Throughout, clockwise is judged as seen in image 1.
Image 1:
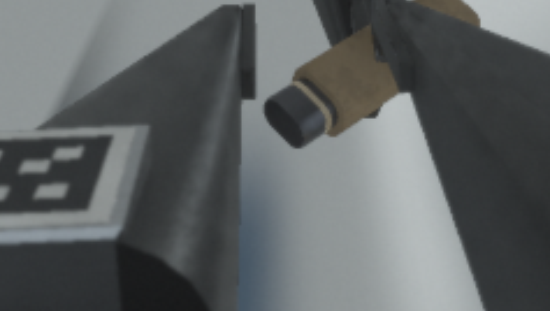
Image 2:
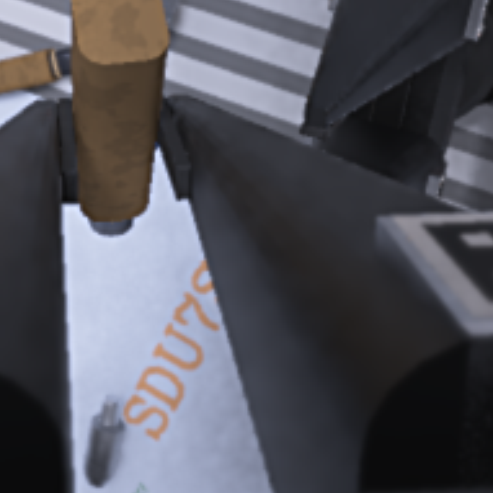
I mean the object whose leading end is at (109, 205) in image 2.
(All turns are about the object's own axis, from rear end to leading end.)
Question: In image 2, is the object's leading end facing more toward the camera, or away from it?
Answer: away
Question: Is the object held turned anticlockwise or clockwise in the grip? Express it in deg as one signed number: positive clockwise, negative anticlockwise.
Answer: 5
